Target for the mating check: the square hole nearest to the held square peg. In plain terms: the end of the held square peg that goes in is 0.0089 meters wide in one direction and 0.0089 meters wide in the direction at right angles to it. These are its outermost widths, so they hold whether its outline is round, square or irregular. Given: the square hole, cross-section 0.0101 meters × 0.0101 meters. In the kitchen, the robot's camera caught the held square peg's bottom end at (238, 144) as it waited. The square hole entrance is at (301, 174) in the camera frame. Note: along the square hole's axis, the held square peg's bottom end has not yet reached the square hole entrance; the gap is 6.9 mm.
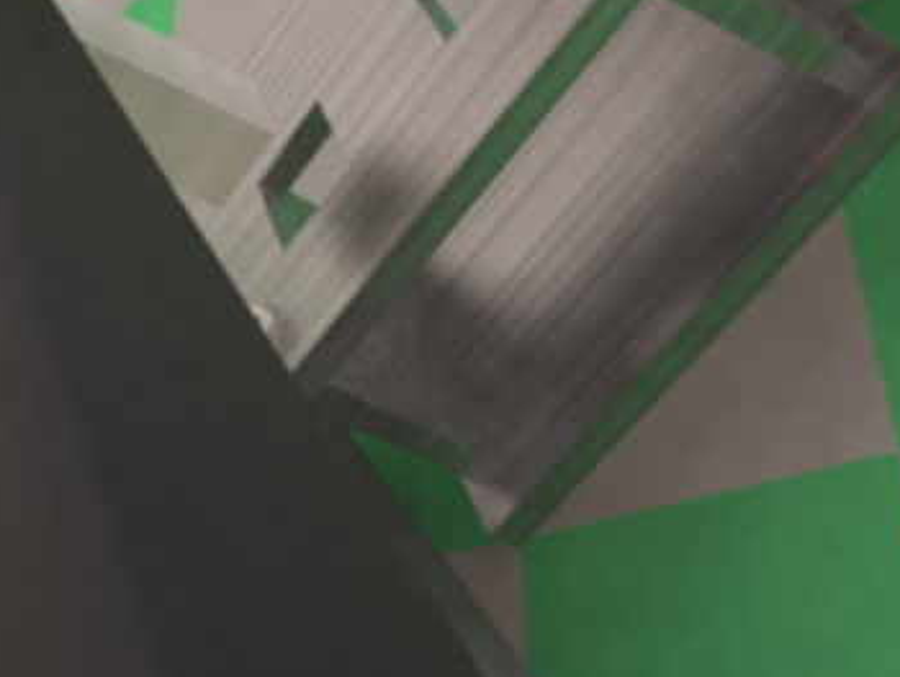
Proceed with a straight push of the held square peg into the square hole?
Yes. It's lined up and straight, so push it straight in.
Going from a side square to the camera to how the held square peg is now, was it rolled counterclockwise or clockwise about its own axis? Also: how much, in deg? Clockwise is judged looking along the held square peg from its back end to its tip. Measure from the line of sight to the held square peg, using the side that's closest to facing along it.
clockwise, 25°
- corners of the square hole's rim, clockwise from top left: (317, 102), (348, 166), (283, 249), (257, 181)
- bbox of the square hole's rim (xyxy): [257, 102, 348, 249]
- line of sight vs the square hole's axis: 60°
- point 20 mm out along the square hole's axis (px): (114, 84)
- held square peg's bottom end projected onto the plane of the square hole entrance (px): (301, 174)
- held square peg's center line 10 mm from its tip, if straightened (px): (144, 98)
